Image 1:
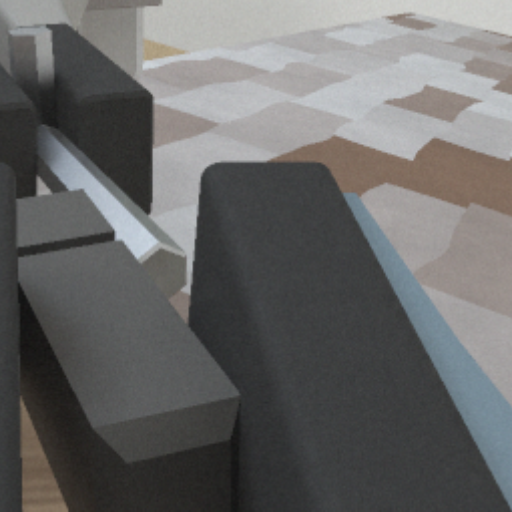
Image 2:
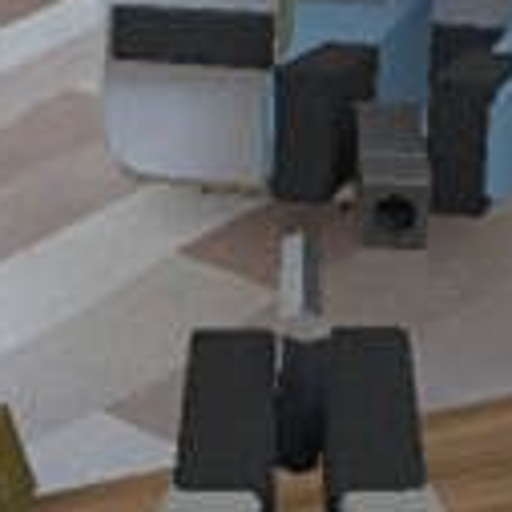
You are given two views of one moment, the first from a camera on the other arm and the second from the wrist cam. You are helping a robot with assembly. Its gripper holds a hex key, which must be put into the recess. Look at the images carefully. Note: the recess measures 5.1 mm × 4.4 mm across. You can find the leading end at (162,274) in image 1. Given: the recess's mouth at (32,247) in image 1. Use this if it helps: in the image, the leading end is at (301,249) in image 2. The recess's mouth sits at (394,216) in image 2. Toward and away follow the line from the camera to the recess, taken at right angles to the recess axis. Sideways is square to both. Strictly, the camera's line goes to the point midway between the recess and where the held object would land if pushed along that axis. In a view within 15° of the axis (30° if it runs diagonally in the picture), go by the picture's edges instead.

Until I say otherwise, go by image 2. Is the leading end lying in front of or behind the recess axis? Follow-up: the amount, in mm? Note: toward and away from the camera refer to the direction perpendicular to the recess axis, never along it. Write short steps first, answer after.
Image 2: leading end at (301,249), recess at (394,216)
Image 1: leading end at (162,274), recess at (32,247)
Let g be the gap along the axis, d the offset away from image 2's camera, and s the offset to the right in image 2
s ≈ -9.9 mm
In image 2 it looks 2.2 mm out along the axis: 0.41 g + 0.91 d + 0.06 s = 2.2
In image 1 it looks -6.3 mm out along the axis: 0.53 g - 0.73 d + 0.44 s = -6.3
Solving: g = 0.3 mm, d = 2.9 mm
Answer: Behind, 2.9 mm

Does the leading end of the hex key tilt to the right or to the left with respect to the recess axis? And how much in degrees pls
Right, 1 deg

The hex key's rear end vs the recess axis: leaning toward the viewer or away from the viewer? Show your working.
Leading end at (301,249)
30 mm back along its center line: (299,416)
If it were straight, that would be at (301,392)
The difference has a component of 24.1 px away from the viewer
At about 9.65 px/mm, that's 24.1 / 9.65 = 2.5 mm
Its rear end leans asin(2.5 / 30) = 5° that way, so its leading end points toward the viewer
Answer: Away
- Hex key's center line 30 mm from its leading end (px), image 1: (46,149)
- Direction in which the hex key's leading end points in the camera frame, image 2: [0.01, -0.60, 0.80]
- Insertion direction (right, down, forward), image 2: [0.00, -0.53, 0.85]
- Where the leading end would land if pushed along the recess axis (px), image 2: (301,248)
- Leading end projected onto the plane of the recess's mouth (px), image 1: (164,277)
